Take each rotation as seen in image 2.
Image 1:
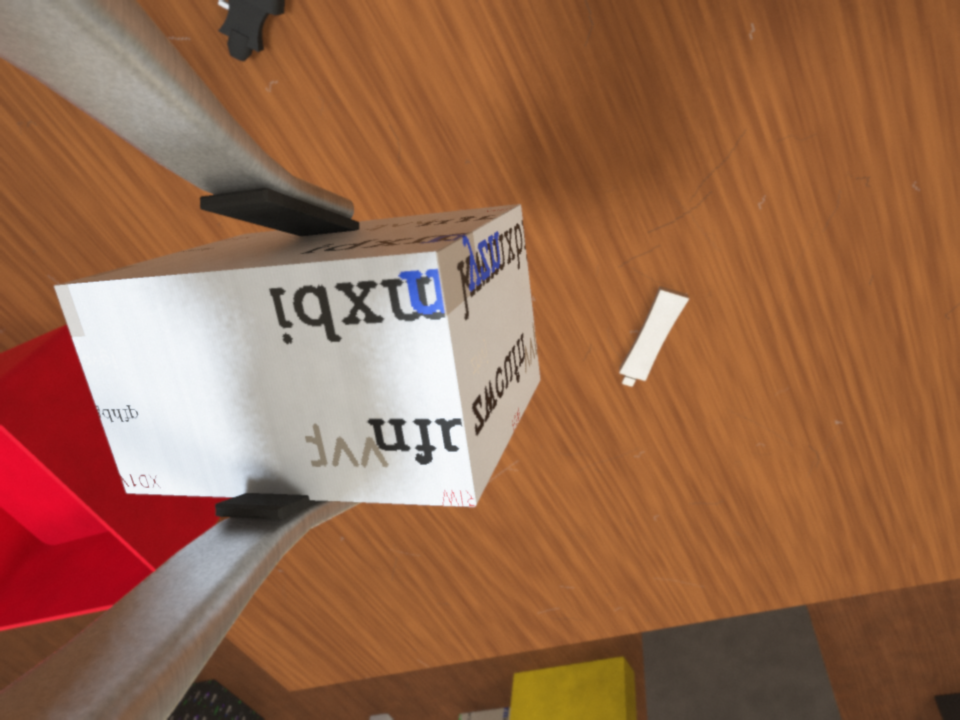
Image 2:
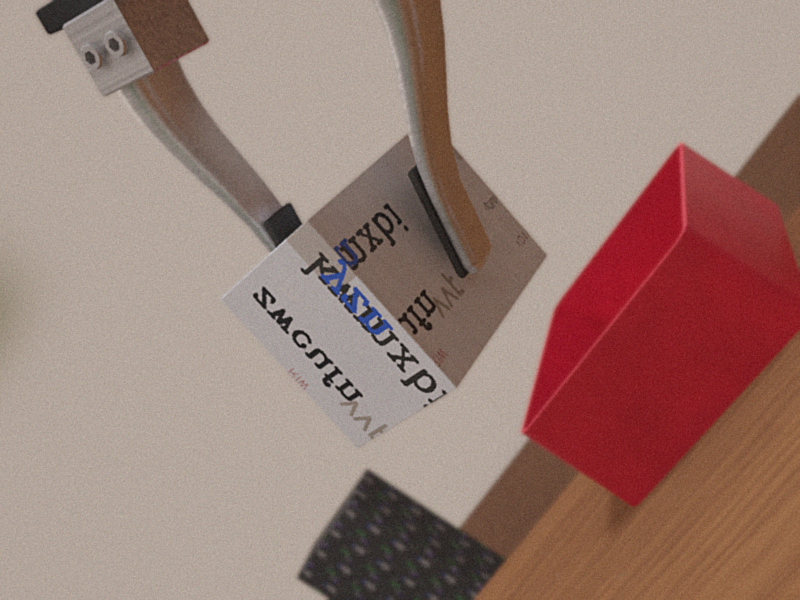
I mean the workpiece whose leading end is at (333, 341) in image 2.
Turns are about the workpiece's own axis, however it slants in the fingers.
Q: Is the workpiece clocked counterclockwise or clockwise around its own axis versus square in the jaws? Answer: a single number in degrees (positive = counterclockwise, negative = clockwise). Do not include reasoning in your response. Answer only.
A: 18.1
